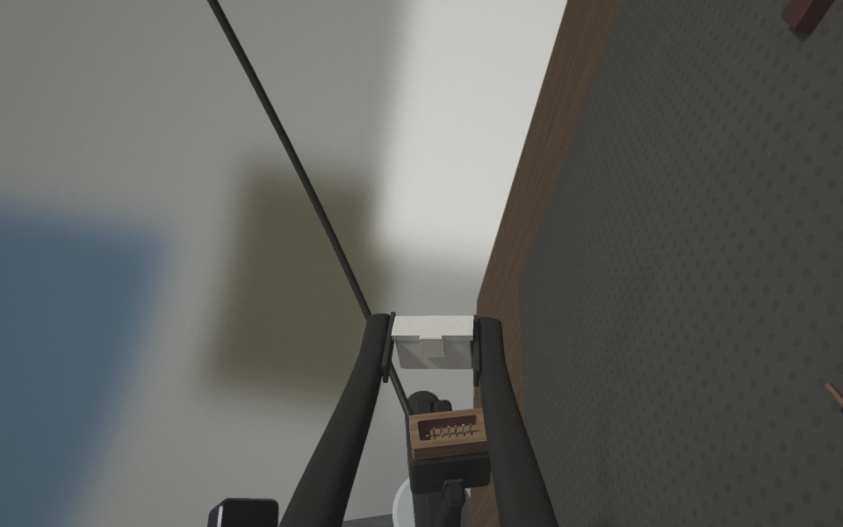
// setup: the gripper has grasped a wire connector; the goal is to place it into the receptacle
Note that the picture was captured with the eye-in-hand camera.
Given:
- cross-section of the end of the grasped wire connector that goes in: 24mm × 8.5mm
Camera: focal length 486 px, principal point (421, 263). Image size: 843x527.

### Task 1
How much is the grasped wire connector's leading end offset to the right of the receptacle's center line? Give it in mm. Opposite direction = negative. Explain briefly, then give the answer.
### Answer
Leading end at (437, 359), receptacle at (449, 427)
Gap along the axis ≈ 46.1 mm
Pushed straight in, it lands at (436, 442)
Its miss has a component of 12.3 px to the left
Scale that way ≈ 2.54 px/mm
Offset = 12.3 / 2.54 = 4.8 mm
So: -4.8

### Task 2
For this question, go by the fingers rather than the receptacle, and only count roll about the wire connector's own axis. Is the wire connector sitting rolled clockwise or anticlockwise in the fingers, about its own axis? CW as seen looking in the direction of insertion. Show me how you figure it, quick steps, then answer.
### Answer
Across its leading end, its midline runs from (402, 359) to (473, 360)
Square in the fingers, that would run from (401, 361) to (473, 358)
So it's rolled about 3° clockwise
So: clockwise

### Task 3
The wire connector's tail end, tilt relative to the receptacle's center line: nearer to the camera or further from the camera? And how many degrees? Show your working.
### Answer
Leading end at (437, 359)
10 mm back along its center line: (434, 338)
If it were straight, that would be at (437, 338)
The difference has a component of 0.1 px further from the camera
At about 2.2 px/mm, that's 0.1 / 2.2 = 0.0 mm
Its tail end leans asin(0.0 / 10) = 0° that way
So: 0 degrees

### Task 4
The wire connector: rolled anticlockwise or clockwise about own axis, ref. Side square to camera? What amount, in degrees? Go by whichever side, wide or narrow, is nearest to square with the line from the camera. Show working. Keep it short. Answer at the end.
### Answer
Across its leading end, its midline runs from (402, 359) to (473, 360)
Square to the camera, that would run from (401, 364) to (473, 355)
So it's rolled about 11° clockwise
So: clockwise, 11 degrees

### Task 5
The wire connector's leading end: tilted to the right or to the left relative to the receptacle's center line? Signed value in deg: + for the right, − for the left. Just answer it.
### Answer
+6

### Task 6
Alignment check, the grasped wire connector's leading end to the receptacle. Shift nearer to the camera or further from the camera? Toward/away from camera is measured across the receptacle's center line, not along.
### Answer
further

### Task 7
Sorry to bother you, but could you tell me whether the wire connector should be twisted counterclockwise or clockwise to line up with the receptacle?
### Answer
Counterclockwise

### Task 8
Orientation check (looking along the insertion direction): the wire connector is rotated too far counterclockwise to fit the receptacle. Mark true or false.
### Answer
False
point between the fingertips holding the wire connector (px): (434, 321)
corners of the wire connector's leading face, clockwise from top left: (403, 350), (473, 350), (473, 370), (400, 369)
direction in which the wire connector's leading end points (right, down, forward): [0.12, 0.81, 0.57]
